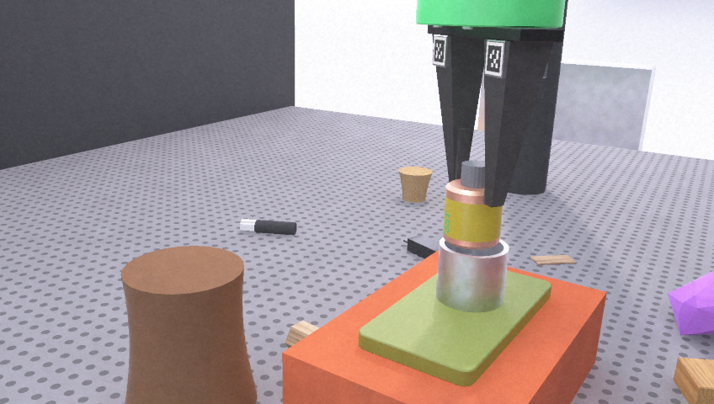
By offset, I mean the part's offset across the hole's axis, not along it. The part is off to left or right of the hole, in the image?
Left
